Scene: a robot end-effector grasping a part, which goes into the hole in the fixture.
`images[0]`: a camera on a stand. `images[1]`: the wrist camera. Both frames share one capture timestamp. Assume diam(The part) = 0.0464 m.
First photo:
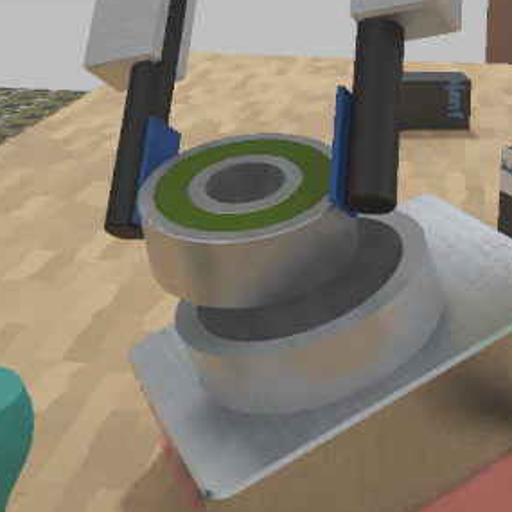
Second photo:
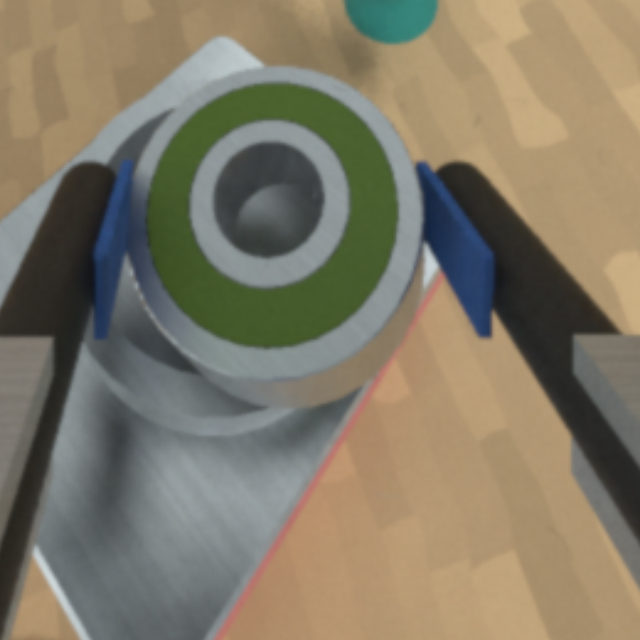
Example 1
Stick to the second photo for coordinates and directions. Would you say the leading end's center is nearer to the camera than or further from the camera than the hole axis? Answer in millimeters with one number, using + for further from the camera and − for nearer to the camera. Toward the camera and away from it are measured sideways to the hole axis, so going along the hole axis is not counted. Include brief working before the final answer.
The second photo: leading end at (283, 236), hole at (215, 217)
The first photo: leading end at (254, 244), hole at (299, 274)
Let g be the gap along the axis, d the offset away from the second photo's camera, and s the offset to the right in the second photo
s ≈ 12.3 mm
In the second photo it looks -2.6 mm out along the axis: 0.37 g + 0.92 d - 0.12 s = -2.6
In the first photo it looks 9.8 mm out along the axis: 0.89 g - 0.35 d + 0.31 s = 9.8
Solving: g = 5.4 mm, d = -3.4 mm
Answer: -3.4
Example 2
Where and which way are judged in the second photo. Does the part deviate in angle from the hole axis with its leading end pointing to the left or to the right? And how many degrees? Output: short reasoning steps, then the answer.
Leading end at (283, 236)
10 mm back along its center line: (274, 212)
If it were straight, that would be at (288, 211)
The difference has a component of 14.1 px to the left
At about 6.25 px/mm, that's 14.1 / 6.25 = 2.3 mm
Its tail end leans asin(2.3 / 10) = 13° that way, so its leading end points to the right
Answer: right, 13°
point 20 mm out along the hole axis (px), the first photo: (269, 194)
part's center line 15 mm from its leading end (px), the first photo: (245, 186)
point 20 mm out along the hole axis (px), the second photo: (216, 166)
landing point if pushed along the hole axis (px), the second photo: (281, 248)
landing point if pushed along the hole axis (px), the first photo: (262, 265)
